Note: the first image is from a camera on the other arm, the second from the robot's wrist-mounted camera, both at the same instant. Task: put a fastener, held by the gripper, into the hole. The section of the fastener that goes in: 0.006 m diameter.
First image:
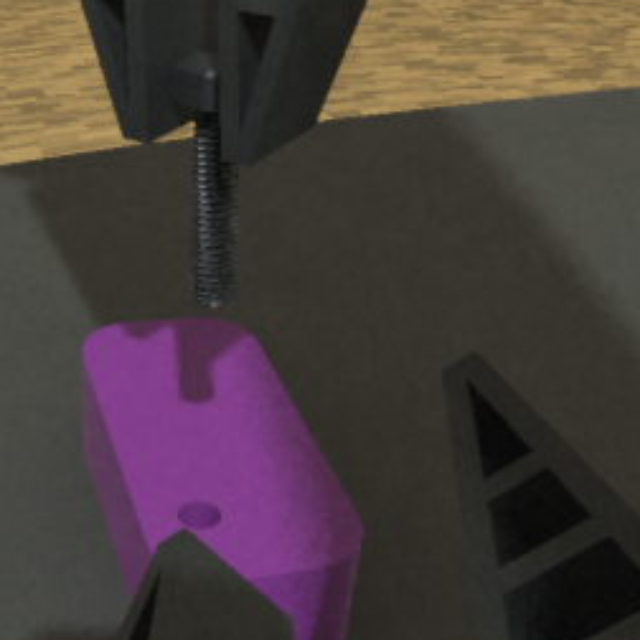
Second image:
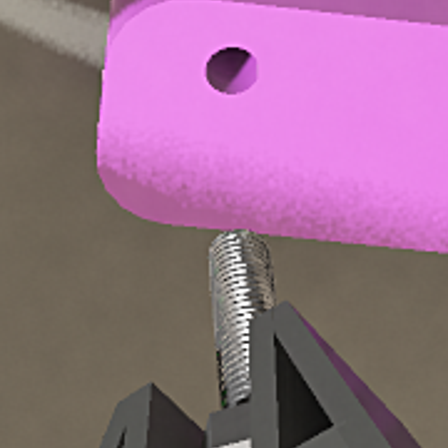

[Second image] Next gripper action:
It's lined up and straight, so guide it straight in.
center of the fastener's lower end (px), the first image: (212, 297)
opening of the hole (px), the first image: (199, 515)
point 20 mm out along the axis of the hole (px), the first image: (207, 398)
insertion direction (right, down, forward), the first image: [-0.09, 0.86, 0.51]
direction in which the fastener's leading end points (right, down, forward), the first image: [-0.05, 0.87, 0.49]
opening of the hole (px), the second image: (232, 70)
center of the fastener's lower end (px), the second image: (239, 252)
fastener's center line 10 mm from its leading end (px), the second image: (246, 318)
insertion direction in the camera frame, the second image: [0.01, -0.59, 0.81]
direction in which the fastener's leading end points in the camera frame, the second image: [-0.02, -0.57, 0.82]
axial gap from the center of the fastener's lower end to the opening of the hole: 36 mm
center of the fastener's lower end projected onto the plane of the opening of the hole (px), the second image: (228, 68)
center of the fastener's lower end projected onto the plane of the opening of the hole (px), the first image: (198, 517)
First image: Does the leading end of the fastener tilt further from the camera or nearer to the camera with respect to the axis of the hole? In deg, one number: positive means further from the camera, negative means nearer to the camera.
-1
